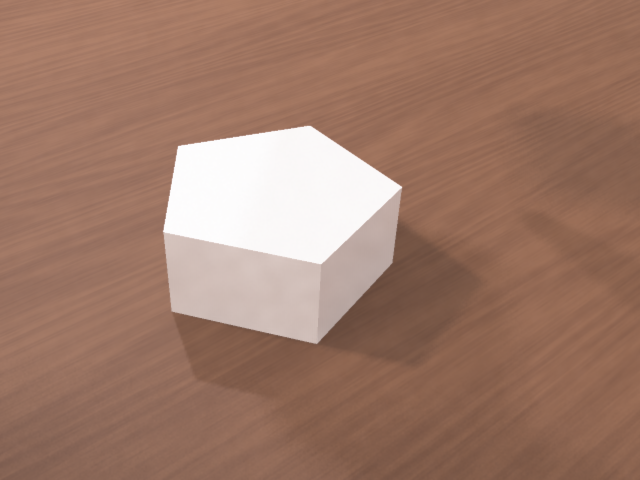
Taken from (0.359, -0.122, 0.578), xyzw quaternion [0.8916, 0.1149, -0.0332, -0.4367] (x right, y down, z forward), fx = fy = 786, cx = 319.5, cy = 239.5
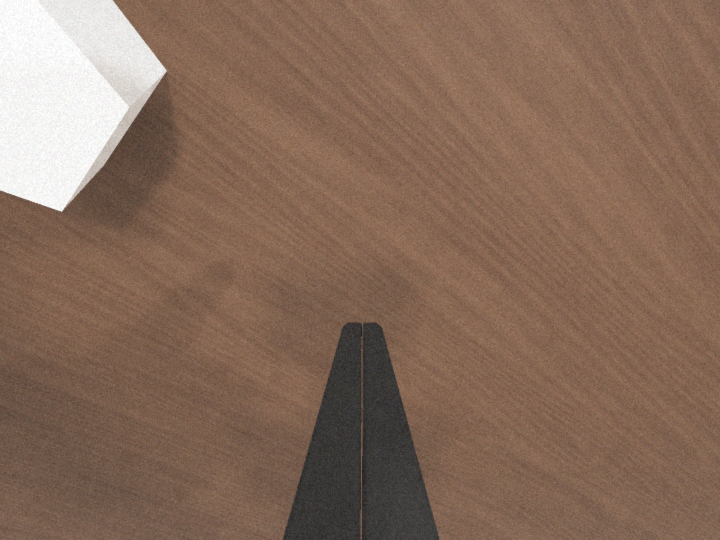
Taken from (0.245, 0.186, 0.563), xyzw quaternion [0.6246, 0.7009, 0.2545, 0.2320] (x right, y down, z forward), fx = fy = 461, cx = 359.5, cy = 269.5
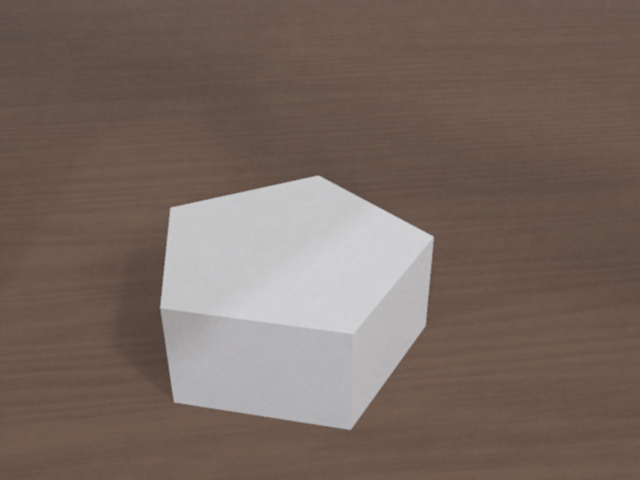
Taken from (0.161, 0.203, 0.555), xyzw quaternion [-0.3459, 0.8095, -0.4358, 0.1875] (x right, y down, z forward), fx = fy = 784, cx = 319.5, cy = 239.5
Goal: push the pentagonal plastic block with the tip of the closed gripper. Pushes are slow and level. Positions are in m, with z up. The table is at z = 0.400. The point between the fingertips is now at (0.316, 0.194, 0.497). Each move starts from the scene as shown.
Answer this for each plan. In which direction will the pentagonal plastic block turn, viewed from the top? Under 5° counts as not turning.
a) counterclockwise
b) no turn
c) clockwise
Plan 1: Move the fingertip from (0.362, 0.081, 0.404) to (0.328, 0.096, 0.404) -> a
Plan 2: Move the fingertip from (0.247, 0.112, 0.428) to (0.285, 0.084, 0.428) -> a
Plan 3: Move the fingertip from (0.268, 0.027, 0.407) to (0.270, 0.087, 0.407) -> c
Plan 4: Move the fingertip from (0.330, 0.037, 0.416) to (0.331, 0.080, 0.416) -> a
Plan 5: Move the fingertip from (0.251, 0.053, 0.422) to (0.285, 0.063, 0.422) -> a
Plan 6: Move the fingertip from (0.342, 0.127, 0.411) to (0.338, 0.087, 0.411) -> c
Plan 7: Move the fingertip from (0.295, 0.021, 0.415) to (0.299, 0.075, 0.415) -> b
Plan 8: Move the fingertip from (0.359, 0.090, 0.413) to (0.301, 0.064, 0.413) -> c
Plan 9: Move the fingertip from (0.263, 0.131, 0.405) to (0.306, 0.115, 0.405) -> c
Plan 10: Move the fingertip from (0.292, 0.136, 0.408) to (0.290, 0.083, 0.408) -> a
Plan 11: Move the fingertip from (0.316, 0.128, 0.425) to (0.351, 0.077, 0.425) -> c
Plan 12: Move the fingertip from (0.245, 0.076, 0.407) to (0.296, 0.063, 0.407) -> a
